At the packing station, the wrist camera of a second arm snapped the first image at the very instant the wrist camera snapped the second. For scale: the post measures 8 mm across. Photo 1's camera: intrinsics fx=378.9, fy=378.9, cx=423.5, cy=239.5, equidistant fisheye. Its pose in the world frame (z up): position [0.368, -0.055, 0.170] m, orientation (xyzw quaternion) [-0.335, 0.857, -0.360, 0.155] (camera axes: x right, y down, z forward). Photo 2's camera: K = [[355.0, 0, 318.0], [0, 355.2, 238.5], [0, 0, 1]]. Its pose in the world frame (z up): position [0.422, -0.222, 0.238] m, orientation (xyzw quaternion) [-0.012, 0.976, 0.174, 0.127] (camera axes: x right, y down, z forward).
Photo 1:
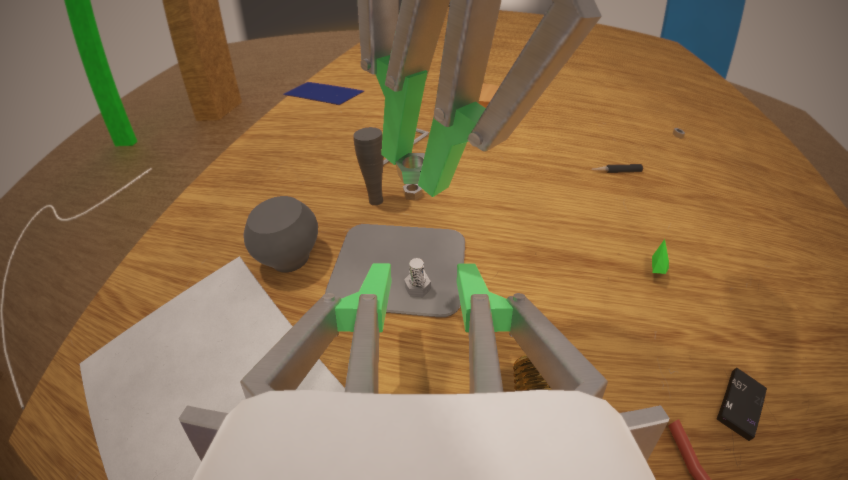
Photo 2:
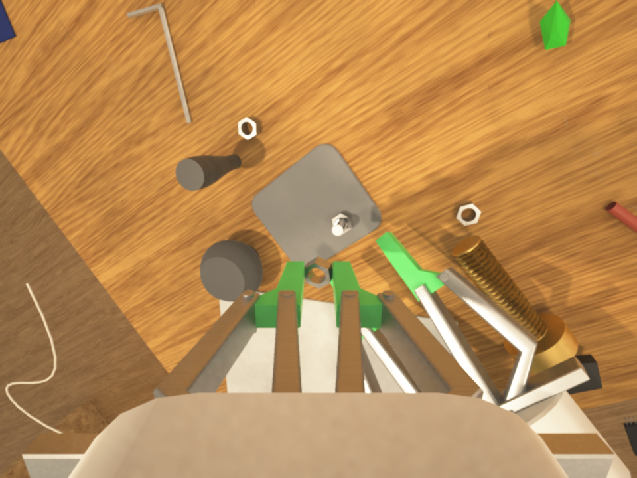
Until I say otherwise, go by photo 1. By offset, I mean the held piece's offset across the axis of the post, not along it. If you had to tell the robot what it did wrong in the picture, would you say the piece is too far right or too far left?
I'd say it's too far right.
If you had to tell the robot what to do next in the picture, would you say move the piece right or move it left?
I'd say move it left.
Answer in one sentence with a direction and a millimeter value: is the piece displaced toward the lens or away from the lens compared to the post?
It is displaced 2.9 mm toward the lens.
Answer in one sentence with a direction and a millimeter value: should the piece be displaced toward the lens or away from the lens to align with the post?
It should be displaced 2.9 mm away from the lens.
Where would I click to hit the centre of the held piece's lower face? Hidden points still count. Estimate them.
(415, 174)
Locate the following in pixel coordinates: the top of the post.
(416, 263)
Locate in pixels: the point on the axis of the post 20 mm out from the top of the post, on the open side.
(414, 235)
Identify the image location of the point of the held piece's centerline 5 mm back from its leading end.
(413, 165)
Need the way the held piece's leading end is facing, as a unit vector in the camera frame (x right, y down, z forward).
[0.10, 0.67, 0.74]
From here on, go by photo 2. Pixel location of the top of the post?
(337, 230)
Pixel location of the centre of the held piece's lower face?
(320, 269)
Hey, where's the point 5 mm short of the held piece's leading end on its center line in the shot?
(317, 274)
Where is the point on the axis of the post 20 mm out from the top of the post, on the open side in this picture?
(330, 241)
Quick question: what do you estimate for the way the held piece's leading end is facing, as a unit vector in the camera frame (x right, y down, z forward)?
[0.26, -0.43, 0.86]
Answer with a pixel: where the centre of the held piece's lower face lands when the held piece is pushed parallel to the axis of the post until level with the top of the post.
(342, 232)
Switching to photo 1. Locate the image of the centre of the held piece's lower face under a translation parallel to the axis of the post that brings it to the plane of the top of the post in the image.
(419, 267)
